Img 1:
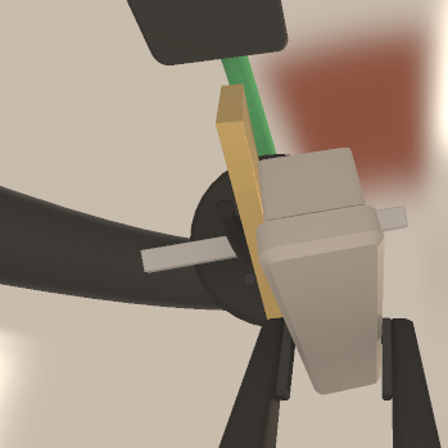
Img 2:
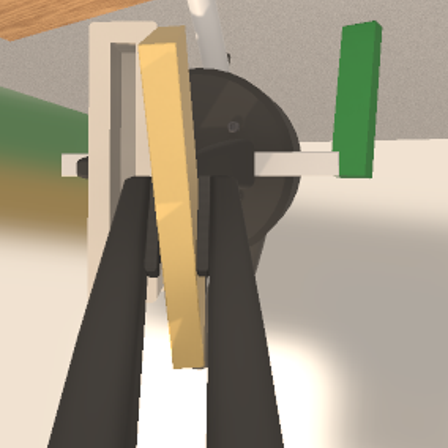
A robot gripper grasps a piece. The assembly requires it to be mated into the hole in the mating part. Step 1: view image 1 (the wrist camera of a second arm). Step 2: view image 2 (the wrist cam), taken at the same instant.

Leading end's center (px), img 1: [257, 237]
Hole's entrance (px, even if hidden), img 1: [325, 263]
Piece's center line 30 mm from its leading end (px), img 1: [254, 190]
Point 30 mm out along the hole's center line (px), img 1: [309, 184]
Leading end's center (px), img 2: [183, 156]
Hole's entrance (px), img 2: [122, 160]
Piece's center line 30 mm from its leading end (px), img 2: [175, 210]
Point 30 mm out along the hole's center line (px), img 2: [92, 161]
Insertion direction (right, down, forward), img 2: [0.00, 0.05, 1.00]
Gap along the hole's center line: 12.1 mm
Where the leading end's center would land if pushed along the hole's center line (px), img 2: [187, 156]
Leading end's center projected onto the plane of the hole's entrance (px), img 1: [260, 273]
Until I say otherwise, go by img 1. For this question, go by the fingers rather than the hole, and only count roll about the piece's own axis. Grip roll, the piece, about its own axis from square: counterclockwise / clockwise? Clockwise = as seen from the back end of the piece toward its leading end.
Counterclockwise
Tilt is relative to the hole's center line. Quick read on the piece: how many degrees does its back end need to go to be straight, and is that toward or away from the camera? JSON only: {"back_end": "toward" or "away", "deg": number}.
{"back_end": "toward", "deg": 19}
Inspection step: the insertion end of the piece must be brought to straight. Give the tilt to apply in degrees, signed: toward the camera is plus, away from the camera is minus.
-19°
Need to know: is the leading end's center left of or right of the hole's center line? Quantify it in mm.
Left, 17.2 mm
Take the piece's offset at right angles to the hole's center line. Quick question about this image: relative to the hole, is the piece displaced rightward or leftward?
It's displaced leftward.
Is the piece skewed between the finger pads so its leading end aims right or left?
Right
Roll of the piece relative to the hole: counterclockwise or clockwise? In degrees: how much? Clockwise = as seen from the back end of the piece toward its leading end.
Counterclockwise, 3 deg
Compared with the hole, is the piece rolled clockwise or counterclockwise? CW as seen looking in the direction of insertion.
Counterclockwise
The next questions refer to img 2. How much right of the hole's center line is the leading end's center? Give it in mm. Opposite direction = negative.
17.2
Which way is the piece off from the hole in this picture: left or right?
right
